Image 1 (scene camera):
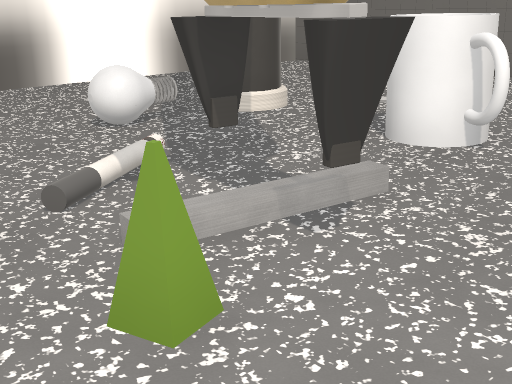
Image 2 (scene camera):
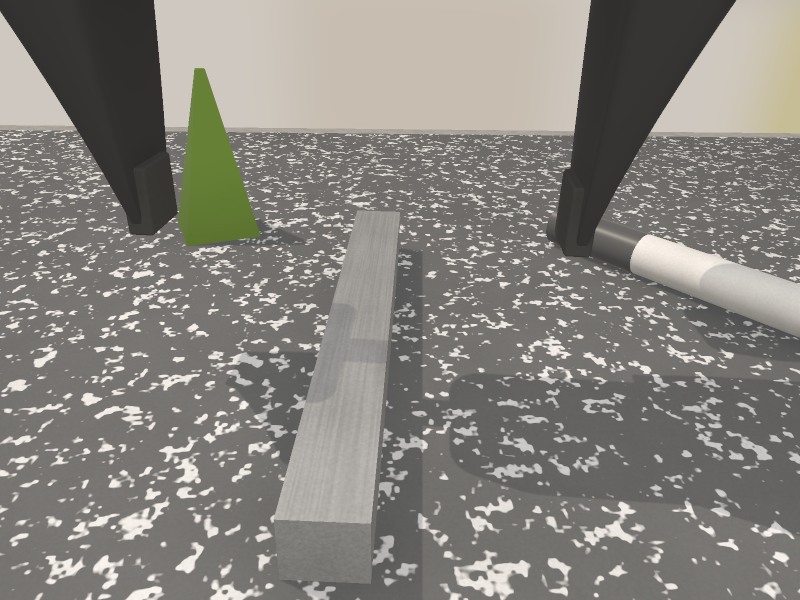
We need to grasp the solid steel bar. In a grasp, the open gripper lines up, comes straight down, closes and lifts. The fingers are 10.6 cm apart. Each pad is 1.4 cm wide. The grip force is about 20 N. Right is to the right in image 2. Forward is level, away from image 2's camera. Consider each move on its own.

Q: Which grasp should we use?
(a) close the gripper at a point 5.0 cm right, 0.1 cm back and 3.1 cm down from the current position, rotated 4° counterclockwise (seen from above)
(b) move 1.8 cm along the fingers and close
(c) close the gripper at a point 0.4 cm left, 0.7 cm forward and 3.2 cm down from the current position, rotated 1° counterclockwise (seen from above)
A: (c)

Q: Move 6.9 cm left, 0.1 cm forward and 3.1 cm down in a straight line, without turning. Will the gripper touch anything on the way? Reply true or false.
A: true

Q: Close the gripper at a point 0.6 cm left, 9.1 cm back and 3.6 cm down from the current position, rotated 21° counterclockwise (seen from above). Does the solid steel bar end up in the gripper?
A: No

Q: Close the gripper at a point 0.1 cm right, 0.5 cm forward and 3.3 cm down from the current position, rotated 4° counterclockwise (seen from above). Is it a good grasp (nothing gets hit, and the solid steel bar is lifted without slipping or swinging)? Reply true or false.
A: true

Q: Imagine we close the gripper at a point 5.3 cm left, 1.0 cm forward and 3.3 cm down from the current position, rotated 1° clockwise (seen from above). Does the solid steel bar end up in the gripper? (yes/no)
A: no

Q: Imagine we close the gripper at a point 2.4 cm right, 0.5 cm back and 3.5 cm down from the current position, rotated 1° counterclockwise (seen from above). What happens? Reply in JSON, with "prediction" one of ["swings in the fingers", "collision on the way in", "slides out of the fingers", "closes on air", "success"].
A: {"prediction": "success"}
